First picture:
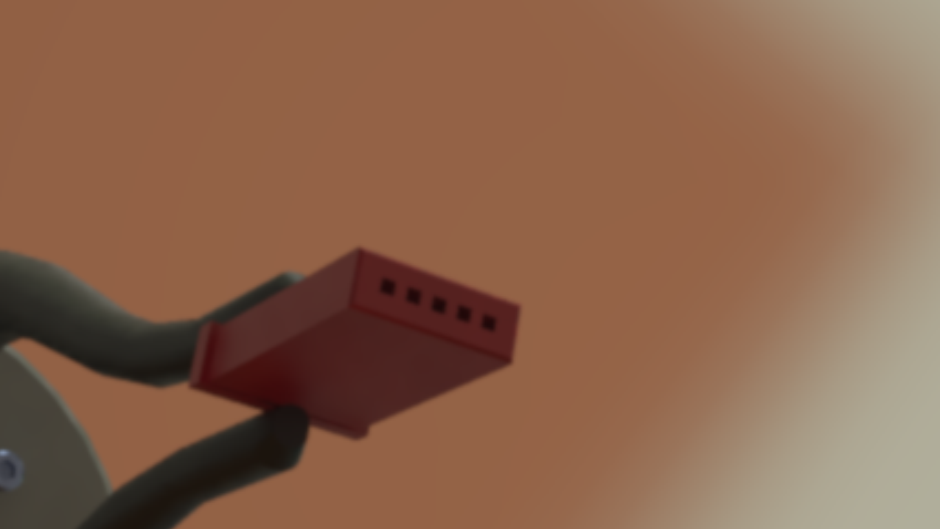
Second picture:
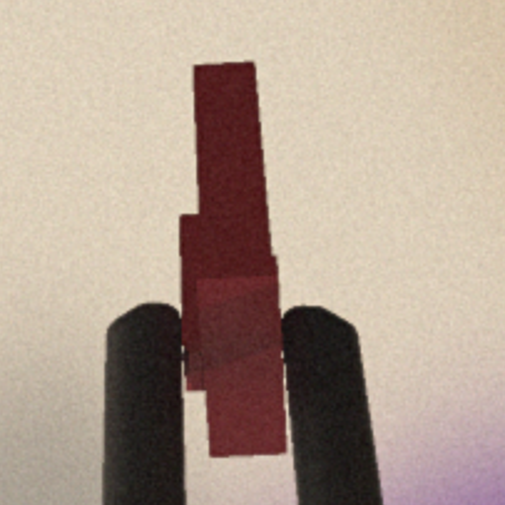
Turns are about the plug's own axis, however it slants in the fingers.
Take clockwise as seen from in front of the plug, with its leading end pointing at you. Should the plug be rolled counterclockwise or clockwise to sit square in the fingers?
counterclockwise
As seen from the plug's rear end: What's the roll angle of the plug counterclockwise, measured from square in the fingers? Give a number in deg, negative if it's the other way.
5
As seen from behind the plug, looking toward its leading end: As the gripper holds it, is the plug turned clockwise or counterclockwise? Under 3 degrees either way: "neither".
counterclockwise
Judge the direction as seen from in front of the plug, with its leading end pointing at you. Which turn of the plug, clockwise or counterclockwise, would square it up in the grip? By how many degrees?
5 degrees counterclockwise
